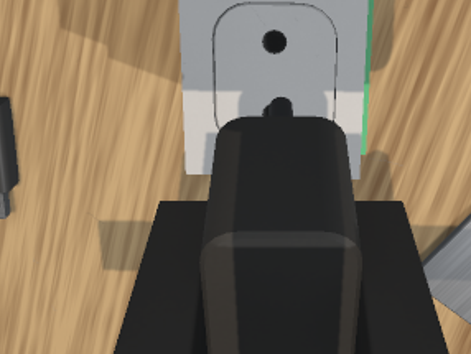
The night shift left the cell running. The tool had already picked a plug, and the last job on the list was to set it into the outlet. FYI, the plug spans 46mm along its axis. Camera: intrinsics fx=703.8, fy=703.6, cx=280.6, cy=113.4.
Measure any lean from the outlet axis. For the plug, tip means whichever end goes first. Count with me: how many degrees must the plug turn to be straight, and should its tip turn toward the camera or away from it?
13.3 degrees, away from the camera.

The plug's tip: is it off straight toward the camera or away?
Toward, by 13.3°.

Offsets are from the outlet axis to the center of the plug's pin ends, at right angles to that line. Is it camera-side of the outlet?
No.

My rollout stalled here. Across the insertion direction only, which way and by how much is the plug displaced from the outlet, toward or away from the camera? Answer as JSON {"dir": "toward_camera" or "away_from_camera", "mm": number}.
{"dir": "away_from_camera", "mm": 1.1}

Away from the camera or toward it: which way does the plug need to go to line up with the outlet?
toward

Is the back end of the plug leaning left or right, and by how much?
Right, 5.7°

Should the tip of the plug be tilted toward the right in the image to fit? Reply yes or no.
yes

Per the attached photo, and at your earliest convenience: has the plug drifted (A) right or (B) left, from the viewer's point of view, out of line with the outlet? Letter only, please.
A

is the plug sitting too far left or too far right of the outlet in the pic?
too far right
